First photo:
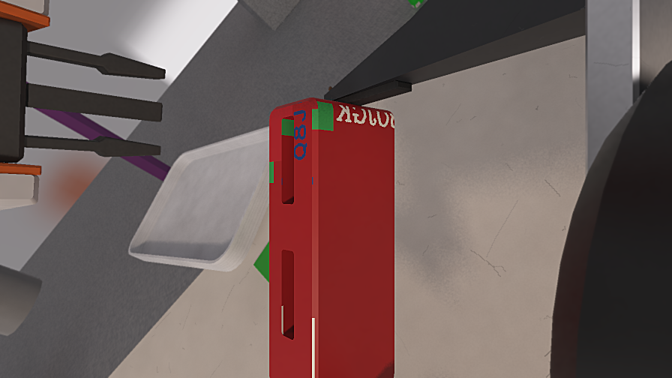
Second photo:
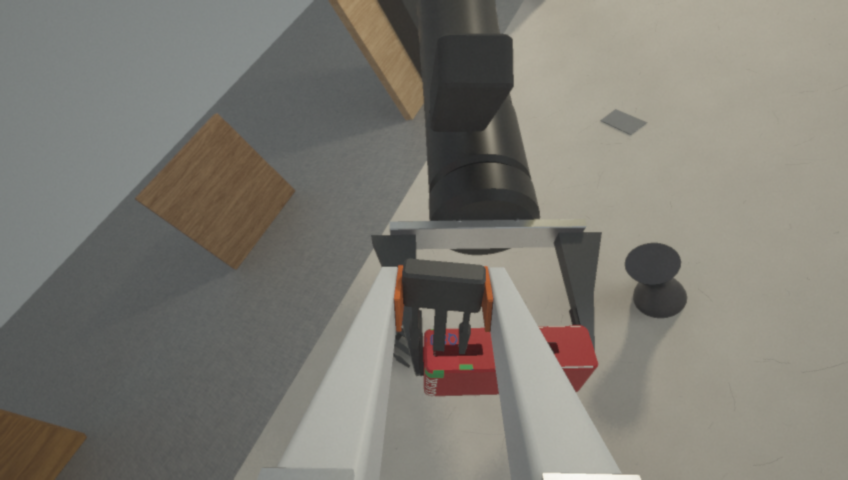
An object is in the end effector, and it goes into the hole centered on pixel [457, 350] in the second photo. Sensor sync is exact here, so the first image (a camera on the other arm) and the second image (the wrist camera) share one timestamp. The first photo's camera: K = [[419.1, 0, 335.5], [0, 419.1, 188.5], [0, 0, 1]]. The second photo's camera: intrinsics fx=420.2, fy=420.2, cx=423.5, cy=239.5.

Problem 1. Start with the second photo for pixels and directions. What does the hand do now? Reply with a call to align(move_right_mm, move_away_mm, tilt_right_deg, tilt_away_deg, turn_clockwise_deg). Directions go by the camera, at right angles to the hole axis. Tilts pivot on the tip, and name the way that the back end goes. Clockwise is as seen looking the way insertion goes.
align(8.3, 14.2, 1, -6, -8)
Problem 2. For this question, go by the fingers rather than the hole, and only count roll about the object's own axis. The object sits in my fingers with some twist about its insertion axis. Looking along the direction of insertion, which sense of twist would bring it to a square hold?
Counterclockwise
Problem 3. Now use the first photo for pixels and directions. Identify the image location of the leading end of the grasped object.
(158, 112)
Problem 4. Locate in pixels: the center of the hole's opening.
(287, 160)
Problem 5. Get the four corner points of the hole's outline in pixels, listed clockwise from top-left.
(281, 118), (294, 115), (294, 204), (281, 203)
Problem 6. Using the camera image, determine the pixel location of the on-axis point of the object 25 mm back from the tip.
(33, 96)
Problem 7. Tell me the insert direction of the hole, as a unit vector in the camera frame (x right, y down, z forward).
[0.77, 0.00, 0.64]
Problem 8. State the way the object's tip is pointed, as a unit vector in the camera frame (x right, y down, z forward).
[0.70, 0.00, 0.72]
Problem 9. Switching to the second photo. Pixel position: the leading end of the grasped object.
(438, 345)
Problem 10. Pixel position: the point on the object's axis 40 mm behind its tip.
(443, 276)
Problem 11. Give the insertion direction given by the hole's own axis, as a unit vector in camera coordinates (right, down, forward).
[-0.02, 0.66, 0.76]
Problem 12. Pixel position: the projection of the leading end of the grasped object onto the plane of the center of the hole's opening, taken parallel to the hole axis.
(435, 376)
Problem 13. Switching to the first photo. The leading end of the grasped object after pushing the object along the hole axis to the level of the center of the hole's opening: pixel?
(264, 124)
